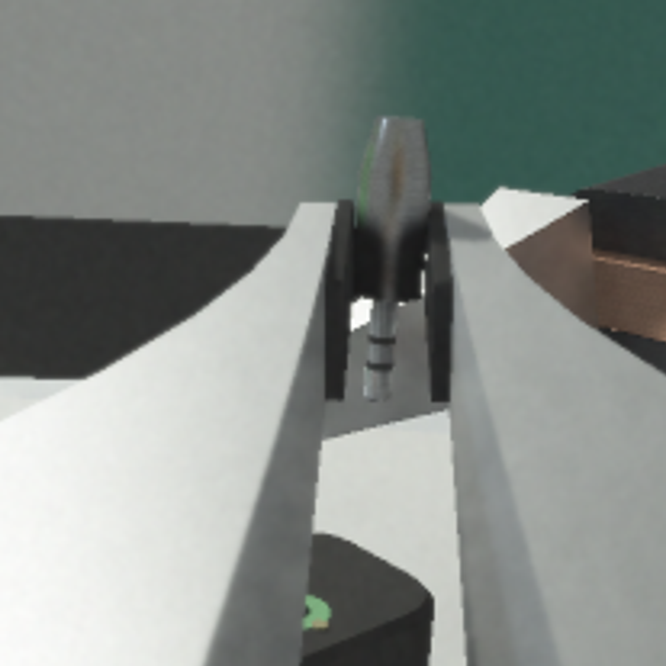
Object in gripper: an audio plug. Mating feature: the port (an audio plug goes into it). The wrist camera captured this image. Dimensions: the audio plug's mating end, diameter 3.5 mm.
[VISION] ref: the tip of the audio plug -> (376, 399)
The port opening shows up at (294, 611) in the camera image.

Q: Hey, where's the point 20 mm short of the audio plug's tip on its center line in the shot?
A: (389, 247)
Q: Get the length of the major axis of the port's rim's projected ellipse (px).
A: 32 px
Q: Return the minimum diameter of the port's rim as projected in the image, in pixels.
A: 16 px
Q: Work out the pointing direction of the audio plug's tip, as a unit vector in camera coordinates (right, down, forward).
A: [-0.09, 0.99, 0.15]
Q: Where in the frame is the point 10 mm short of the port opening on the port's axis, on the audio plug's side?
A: (300, 538)
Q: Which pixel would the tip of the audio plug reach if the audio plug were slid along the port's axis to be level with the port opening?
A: (360, 593)
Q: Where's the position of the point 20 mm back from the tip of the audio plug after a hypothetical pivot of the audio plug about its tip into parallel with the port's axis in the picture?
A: (389, 248)
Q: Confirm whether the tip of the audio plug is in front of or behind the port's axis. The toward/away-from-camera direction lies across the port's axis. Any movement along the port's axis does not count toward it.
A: Behind
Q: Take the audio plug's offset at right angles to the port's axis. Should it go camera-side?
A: Yes.
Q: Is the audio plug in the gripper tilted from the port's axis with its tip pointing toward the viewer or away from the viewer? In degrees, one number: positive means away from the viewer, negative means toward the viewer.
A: -2
